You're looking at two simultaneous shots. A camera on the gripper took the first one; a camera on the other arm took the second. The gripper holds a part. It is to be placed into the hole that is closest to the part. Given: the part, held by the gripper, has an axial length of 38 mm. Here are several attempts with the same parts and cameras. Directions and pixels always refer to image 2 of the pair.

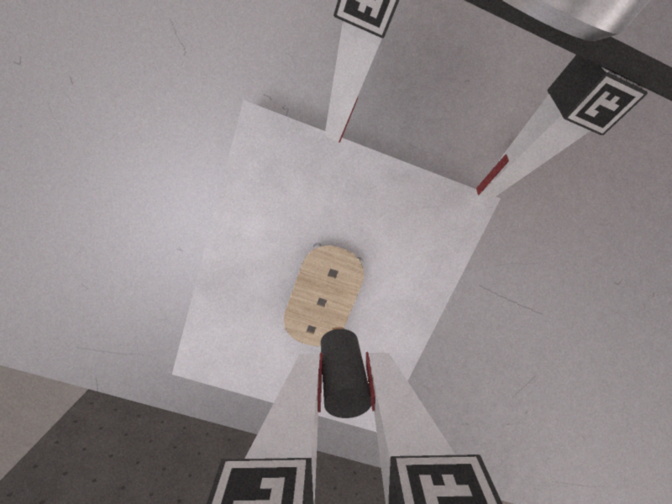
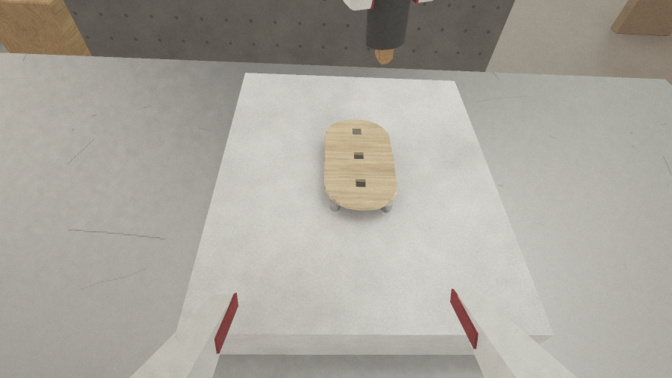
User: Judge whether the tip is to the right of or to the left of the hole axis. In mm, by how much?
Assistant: 1.0 mm right

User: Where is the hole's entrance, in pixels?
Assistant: (360, 183)

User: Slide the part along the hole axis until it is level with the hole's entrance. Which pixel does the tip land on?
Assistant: (361, 190)

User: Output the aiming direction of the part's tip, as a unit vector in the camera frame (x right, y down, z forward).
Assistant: [0.02, 0.64, 0.77]

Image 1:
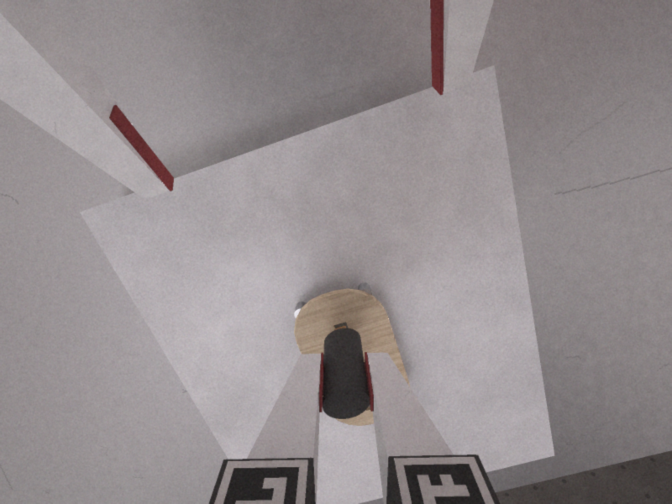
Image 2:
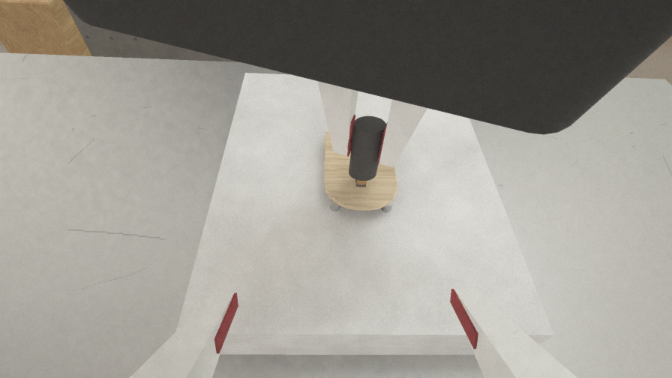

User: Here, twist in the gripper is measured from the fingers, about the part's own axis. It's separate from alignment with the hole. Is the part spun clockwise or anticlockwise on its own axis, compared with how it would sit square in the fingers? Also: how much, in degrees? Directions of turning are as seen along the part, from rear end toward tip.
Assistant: 17 degrees anticlockwise

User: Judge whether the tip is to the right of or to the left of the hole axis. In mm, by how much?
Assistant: 0.0 mm

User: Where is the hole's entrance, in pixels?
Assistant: (360, 183)

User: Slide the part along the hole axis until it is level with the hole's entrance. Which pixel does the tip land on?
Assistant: (360, 183)

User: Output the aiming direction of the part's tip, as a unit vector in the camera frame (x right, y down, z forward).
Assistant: [-0.05, 0.64, 0.77]

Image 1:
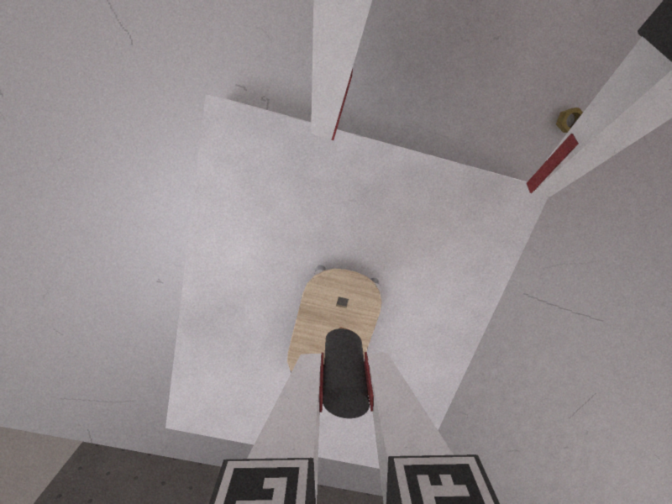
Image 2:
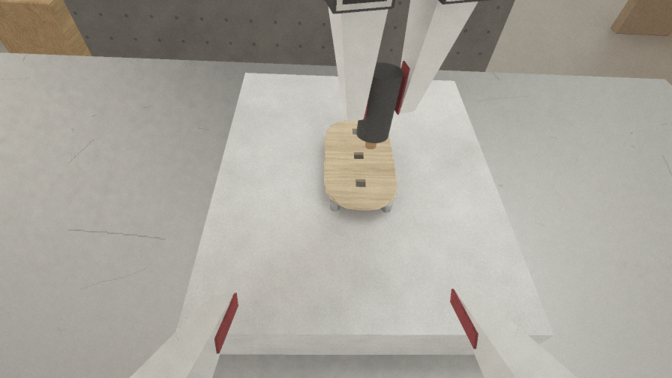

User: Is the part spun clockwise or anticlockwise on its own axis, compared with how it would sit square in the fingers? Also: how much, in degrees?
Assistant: 20 degrees clockwise

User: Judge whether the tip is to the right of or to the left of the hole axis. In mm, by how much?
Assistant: 1.4 mm right

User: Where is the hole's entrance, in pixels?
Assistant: (360, 183)

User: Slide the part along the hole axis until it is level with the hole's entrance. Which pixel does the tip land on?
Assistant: (362, 187)

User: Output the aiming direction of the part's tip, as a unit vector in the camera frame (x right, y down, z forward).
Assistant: [-0.06, 0.62, 0.78]

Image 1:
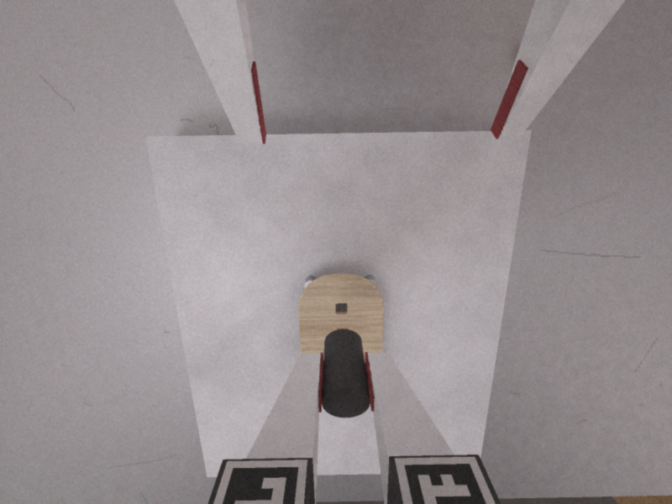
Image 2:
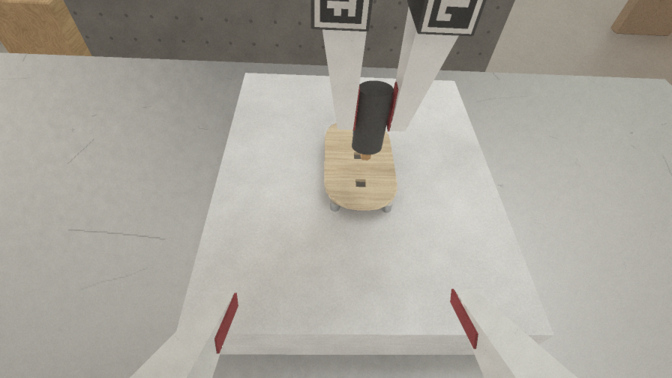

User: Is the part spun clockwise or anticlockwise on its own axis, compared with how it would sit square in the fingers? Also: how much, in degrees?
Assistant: 0 degrees

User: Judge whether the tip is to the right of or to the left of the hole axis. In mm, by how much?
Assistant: 0.0 mm

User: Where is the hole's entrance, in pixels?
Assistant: (360, 183)

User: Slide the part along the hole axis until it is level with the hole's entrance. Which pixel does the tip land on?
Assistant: (360, 183)

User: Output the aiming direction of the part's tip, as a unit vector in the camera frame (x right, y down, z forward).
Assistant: [-0.05, 0.64, 0.77]
